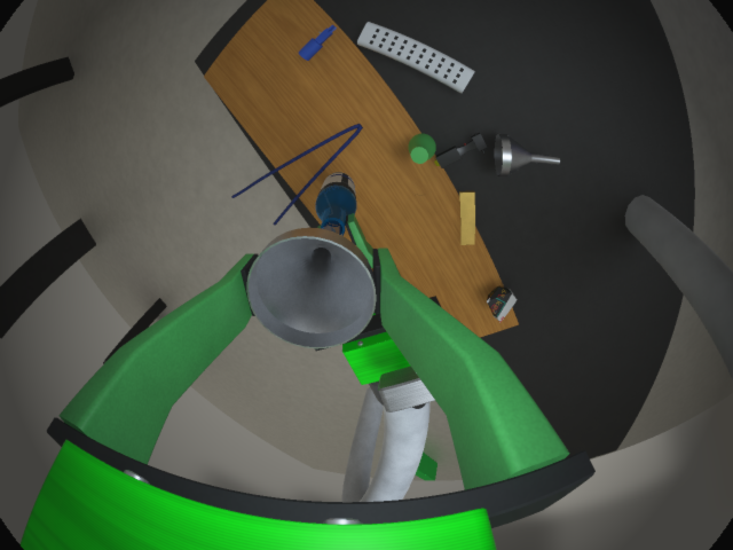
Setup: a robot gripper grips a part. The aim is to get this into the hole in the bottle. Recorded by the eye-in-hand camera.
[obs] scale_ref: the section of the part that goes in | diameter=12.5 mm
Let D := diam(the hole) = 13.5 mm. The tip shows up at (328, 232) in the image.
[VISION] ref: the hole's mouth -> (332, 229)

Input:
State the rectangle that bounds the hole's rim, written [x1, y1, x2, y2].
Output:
[323, 220, 342, 238]

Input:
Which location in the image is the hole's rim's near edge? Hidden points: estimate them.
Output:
(334, 220)

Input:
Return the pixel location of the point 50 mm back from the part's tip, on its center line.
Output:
(318, 265)

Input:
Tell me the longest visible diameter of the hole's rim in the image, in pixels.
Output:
19 px

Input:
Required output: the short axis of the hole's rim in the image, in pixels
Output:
18 px

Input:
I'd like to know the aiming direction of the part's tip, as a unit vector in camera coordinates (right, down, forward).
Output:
[-0.03, -0.46, 0.89]

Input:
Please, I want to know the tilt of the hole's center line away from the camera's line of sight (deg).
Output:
21°

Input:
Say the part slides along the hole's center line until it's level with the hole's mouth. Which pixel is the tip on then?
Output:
(329, 227)

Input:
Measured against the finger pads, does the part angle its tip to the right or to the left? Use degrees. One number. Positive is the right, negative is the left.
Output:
0

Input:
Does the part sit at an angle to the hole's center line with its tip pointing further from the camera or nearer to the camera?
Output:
further

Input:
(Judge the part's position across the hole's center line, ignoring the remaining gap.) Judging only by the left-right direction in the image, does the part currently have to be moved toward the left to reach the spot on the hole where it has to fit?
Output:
No

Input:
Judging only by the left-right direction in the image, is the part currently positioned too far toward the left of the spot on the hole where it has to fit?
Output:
Yes

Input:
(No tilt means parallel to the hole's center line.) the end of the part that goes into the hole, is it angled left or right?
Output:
right

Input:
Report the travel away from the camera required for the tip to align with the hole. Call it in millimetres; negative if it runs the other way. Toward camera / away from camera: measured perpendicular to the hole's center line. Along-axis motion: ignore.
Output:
1
